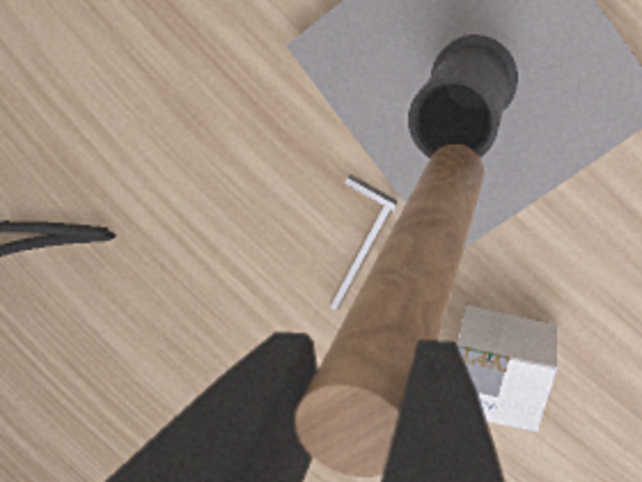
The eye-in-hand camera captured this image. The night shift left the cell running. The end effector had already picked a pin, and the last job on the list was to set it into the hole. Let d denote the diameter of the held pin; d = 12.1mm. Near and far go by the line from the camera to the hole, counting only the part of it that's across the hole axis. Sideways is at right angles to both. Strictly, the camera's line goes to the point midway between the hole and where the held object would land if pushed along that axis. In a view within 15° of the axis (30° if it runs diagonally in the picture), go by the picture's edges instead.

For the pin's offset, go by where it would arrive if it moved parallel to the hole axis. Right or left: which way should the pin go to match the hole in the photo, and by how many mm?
Left, 4.6 mm
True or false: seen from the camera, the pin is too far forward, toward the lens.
False
